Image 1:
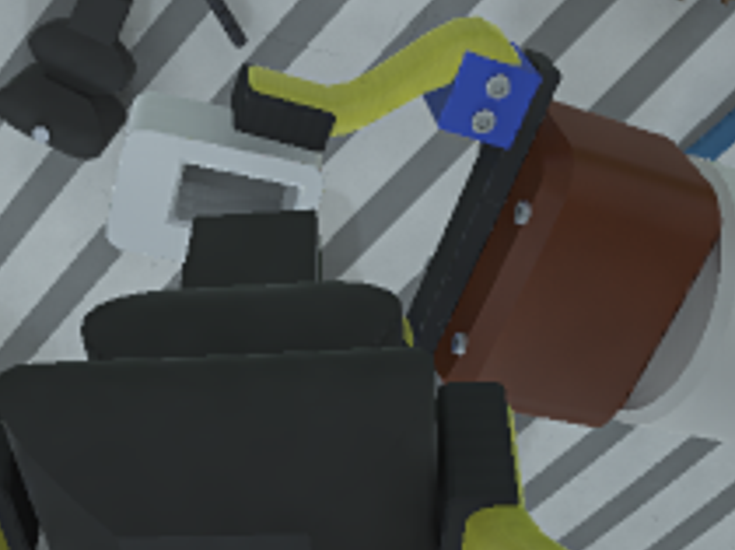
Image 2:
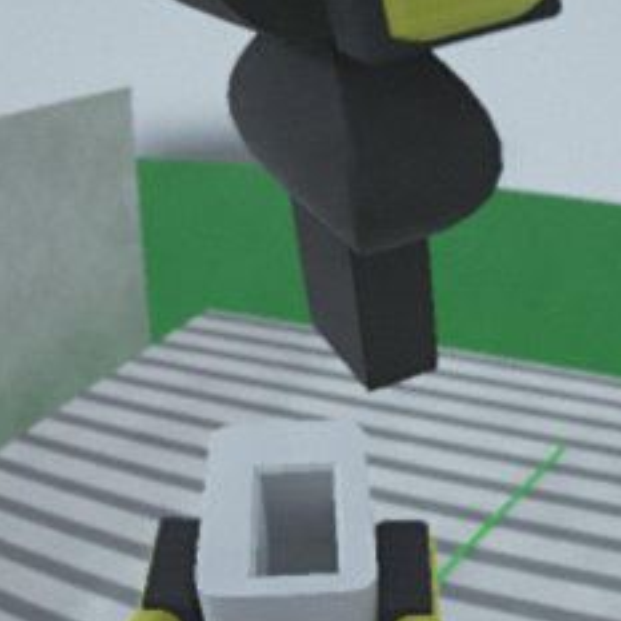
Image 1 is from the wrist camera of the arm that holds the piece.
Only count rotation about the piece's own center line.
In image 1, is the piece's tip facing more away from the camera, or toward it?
away
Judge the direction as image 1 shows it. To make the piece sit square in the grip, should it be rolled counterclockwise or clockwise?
clockwise
